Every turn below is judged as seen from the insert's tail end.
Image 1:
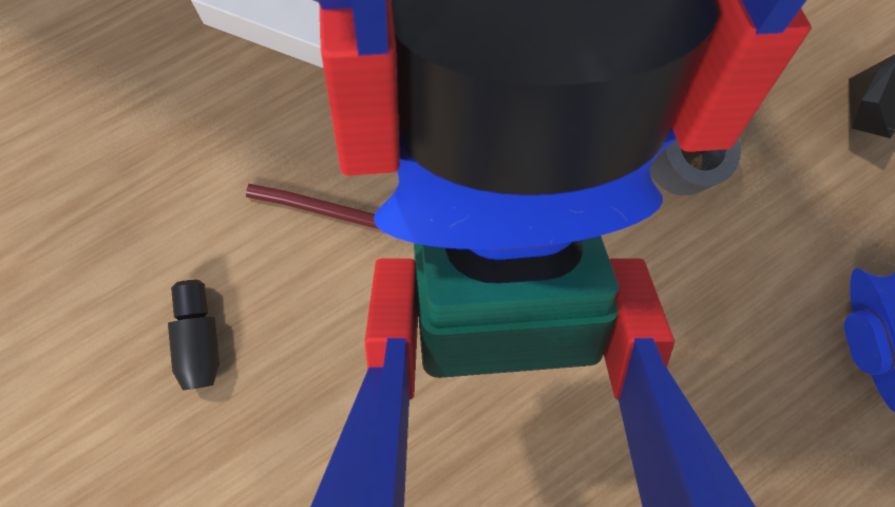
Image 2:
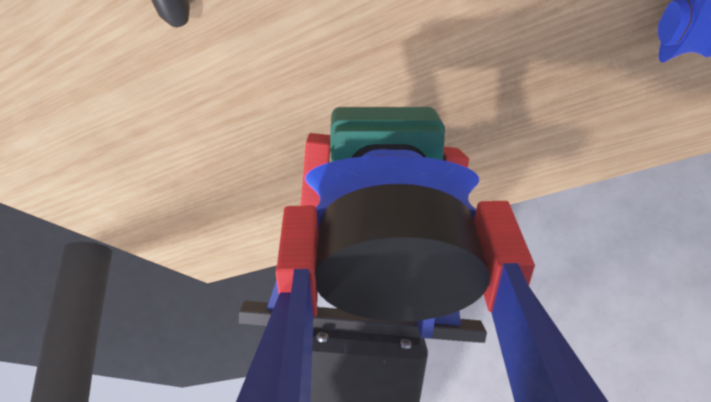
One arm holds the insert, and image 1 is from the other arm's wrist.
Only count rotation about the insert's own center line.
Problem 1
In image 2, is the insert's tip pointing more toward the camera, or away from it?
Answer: away
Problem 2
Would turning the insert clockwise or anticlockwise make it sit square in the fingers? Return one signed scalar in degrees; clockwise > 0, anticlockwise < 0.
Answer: -1.1
